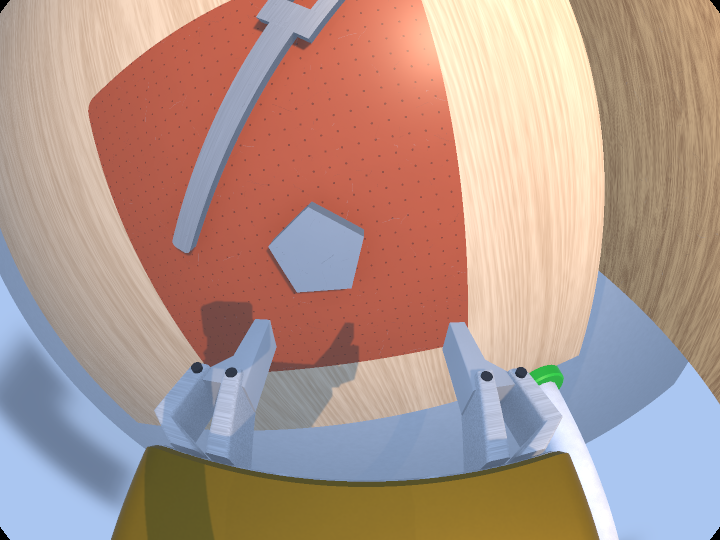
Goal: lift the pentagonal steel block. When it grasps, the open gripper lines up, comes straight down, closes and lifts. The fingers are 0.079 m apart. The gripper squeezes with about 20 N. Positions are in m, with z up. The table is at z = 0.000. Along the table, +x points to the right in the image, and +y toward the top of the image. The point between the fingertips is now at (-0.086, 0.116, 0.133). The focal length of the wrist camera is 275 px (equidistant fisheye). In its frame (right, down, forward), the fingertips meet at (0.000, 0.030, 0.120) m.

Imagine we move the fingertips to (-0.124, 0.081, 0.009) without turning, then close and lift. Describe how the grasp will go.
It's held firmly, and lifts cleanly.

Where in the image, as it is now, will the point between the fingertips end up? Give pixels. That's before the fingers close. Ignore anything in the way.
(318, 270)

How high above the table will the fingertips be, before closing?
0.009 m

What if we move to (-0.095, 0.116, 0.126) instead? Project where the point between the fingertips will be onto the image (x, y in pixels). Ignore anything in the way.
(339, 328)

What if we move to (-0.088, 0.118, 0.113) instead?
(356, 306)

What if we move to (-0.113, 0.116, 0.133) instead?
(299, 336)

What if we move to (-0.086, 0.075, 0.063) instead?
(360, 313)
